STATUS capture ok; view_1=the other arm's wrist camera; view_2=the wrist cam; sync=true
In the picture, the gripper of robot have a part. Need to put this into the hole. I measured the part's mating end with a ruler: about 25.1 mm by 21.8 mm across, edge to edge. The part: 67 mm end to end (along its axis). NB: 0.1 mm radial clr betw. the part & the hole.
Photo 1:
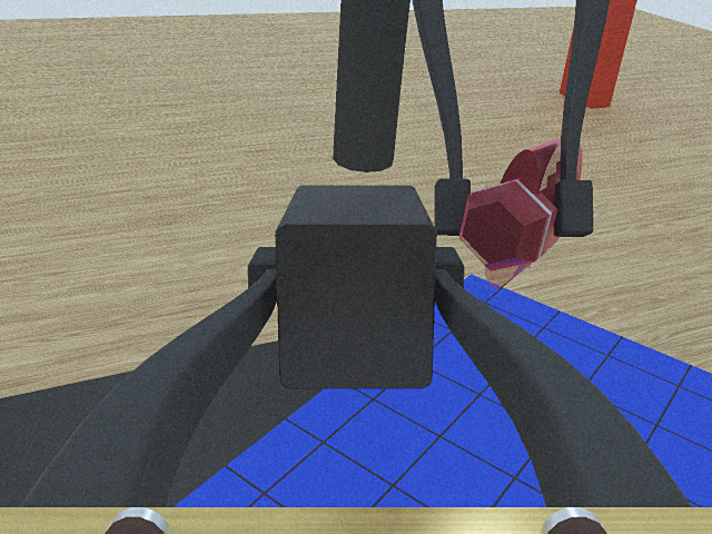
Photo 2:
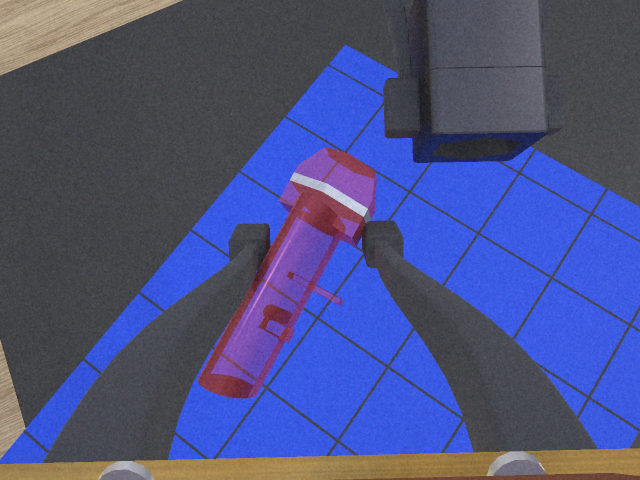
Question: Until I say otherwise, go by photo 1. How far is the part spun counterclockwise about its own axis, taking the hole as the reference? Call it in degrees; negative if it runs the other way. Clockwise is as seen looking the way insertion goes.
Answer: +10

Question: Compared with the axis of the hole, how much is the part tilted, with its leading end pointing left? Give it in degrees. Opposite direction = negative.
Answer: +30

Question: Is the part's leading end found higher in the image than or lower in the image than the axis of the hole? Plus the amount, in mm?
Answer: Higher, 3.5 mm
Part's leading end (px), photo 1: (491, 233)
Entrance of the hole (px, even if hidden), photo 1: (355, 250)
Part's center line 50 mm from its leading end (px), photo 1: (544, 201)
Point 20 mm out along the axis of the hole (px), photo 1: (355, 232)
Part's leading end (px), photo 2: (351, 163)
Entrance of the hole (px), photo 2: (475, 148)
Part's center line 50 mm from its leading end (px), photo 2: (261, 328)
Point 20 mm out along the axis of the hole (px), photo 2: (479, 220)
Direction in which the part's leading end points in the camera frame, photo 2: [0.47, -0.87, 0.10]
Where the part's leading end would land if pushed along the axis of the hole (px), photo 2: (351, 148)
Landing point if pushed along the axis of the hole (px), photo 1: (494, 237)

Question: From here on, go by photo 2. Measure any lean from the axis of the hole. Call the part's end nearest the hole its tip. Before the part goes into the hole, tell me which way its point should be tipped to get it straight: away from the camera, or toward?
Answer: Toward

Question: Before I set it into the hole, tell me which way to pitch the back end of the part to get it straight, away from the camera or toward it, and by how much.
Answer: Away from the camera by 6°
